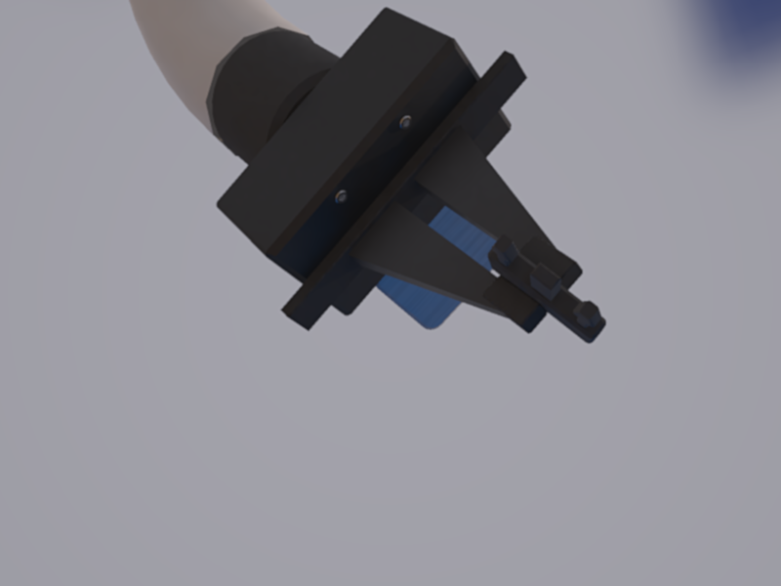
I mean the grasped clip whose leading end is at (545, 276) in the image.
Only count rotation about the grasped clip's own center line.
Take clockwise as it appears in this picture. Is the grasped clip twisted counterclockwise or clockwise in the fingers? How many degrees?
counterclockwise, 1°

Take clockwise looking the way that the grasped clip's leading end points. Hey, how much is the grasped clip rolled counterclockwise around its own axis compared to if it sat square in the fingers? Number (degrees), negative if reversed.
-1

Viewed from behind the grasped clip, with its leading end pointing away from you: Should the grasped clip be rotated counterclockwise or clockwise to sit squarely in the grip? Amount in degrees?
counterclockwise, 1°
